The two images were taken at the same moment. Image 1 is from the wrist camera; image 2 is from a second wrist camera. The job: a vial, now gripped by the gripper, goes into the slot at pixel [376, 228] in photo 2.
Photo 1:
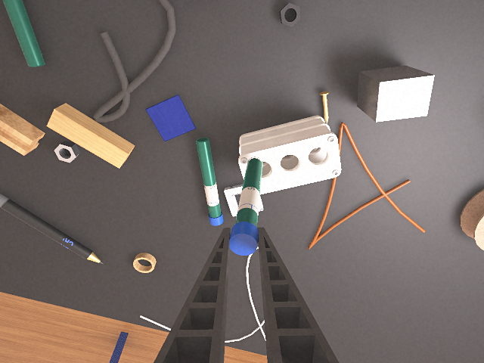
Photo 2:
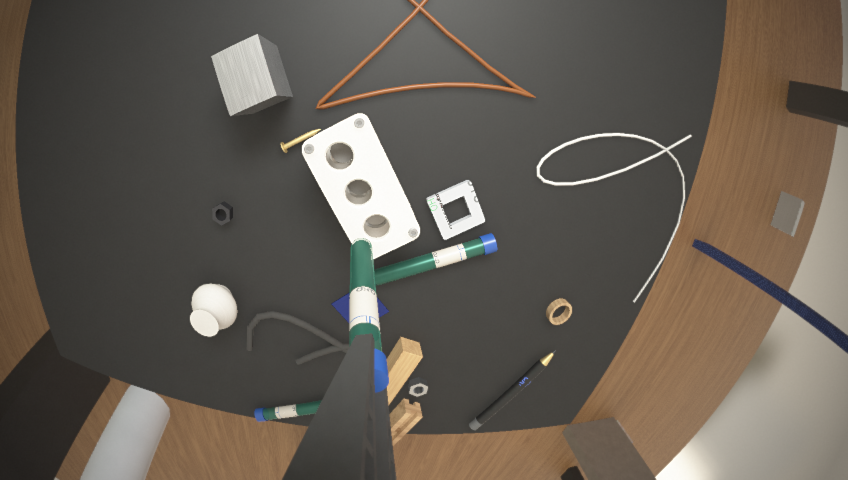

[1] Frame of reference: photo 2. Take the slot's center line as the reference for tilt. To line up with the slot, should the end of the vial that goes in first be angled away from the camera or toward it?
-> away
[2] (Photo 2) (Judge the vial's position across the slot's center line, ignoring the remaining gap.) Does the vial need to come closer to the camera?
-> Yes.
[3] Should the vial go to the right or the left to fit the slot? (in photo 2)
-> It should go to the right.
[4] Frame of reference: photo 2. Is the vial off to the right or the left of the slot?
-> It's off to the left.
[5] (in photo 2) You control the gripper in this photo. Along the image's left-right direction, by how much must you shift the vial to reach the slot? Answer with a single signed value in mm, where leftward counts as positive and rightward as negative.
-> -10.3 mm
